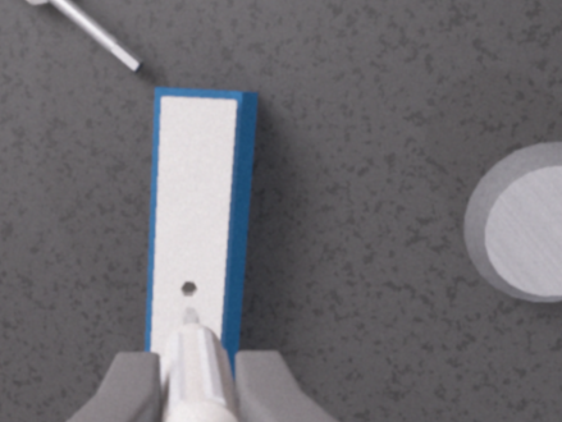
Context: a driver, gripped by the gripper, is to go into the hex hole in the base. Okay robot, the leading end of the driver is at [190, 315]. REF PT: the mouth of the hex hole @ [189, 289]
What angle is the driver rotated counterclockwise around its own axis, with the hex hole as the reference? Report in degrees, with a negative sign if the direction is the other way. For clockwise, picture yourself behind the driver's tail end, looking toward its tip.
+4
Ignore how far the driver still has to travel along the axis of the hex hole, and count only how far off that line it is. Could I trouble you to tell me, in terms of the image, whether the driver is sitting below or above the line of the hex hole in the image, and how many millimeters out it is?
Below, 2.6 mm
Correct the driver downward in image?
No
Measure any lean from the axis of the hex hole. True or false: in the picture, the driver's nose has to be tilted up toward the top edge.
True
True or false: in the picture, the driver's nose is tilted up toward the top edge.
False
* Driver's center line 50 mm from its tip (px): [194, 362]
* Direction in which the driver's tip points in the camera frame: [0.00, -0.27, 0.96]
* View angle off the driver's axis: 12°
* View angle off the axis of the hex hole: 13°
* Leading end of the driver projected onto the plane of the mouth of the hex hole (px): [189, 297]
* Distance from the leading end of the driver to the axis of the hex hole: 2.6 mm
